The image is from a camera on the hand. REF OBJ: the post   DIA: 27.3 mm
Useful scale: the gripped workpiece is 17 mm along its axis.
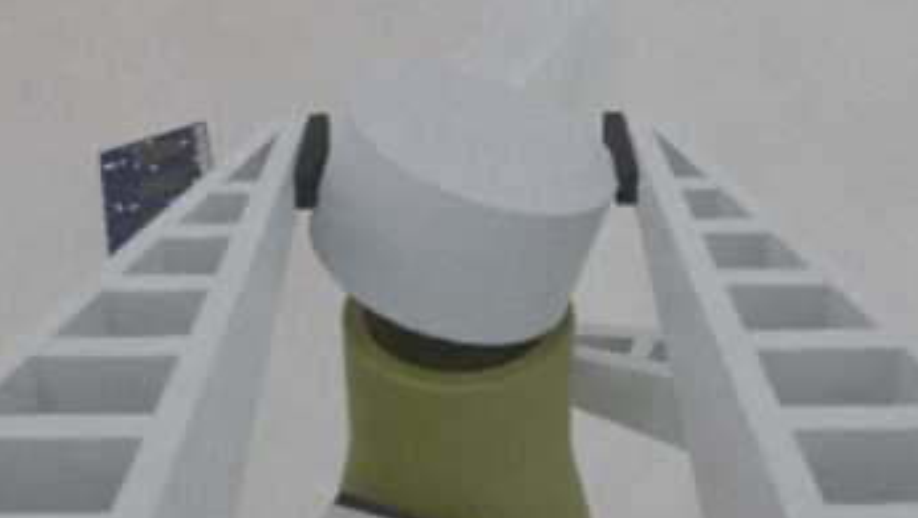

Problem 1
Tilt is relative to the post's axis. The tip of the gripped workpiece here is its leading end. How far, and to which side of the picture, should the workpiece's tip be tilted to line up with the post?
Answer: 18° to the right
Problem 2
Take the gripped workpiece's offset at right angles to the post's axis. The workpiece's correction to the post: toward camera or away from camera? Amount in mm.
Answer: Toward camera, 3.0 mm.
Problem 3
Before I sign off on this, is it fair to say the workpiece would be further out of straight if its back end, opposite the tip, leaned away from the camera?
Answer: Yes
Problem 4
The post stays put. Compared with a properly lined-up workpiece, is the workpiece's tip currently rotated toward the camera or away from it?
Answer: The tip is rotated 4° toward the camera.
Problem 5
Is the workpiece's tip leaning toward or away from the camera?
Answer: It's leaning toward the camera.
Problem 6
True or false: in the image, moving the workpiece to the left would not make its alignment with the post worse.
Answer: False
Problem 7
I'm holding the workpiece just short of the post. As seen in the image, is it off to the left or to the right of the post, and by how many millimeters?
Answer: To the left, 2.1 mm
